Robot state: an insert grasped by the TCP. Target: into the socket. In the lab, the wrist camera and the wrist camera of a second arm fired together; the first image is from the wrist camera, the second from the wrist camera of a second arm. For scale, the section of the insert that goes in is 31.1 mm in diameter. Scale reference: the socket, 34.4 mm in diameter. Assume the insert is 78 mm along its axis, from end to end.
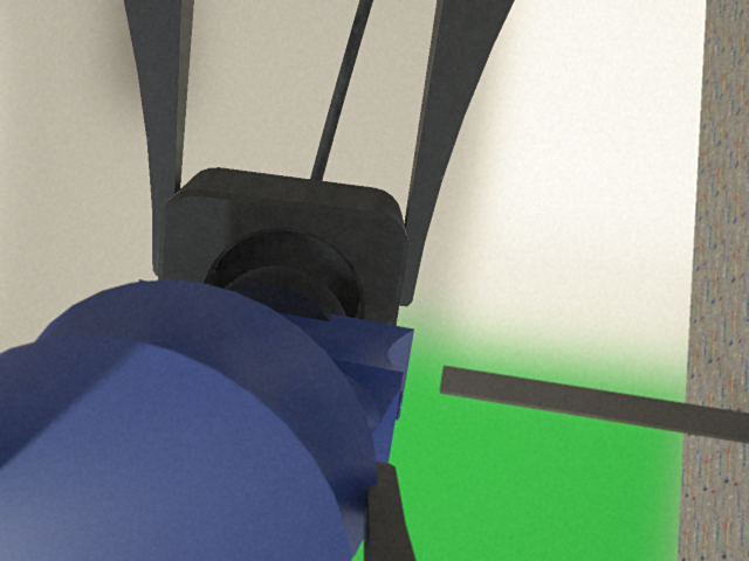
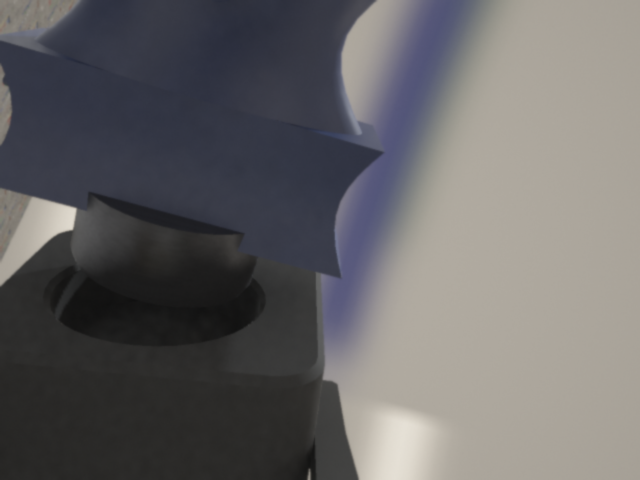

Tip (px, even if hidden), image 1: (281, 331)
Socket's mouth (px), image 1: (283, 306)
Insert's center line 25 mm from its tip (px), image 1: (248, 378)
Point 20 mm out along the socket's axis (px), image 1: (274, 342)
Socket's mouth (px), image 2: (159, 291)
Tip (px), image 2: (163, 263)
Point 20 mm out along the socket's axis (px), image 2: (164, 177)
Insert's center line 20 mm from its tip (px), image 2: (188, 155)
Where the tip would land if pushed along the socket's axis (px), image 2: (162, 280)
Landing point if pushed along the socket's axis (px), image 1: (283, 326)
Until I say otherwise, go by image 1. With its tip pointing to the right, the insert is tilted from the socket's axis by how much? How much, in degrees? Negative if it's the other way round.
9.4
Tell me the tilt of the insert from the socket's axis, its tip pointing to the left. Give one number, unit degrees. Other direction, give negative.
-9.4
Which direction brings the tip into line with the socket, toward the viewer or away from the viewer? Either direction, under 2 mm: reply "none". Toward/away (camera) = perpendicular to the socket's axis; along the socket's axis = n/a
Toward
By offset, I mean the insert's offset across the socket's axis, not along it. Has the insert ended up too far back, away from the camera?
Yes
